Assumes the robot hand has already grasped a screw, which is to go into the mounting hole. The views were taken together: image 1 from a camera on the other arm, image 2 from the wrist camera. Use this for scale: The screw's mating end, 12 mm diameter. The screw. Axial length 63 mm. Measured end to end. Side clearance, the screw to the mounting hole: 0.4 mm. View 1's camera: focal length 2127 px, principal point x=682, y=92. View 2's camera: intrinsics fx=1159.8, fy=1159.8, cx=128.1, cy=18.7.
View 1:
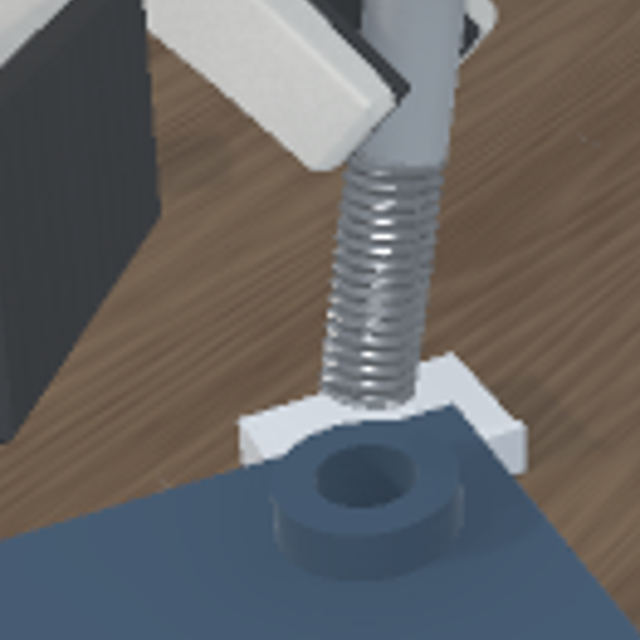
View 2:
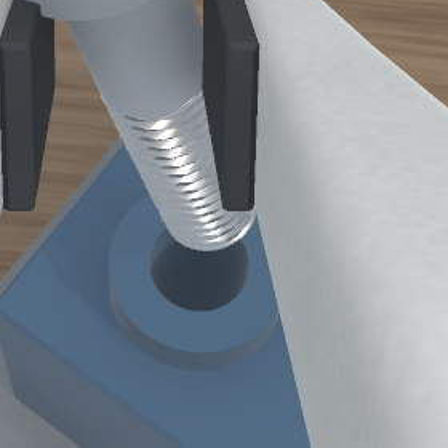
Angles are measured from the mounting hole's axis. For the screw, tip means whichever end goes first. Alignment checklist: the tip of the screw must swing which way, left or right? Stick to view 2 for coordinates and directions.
left

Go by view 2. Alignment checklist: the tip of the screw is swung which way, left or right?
right

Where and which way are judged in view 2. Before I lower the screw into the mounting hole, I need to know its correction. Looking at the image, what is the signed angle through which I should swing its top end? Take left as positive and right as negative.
-14°

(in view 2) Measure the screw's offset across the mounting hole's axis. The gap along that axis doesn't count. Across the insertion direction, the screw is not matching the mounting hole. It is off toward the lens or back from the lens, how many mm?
Back from the lens, 2 mm.

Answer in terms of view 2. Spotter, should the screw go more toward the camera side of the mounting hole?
Yes

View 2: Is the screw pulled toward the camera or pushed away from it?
pushed
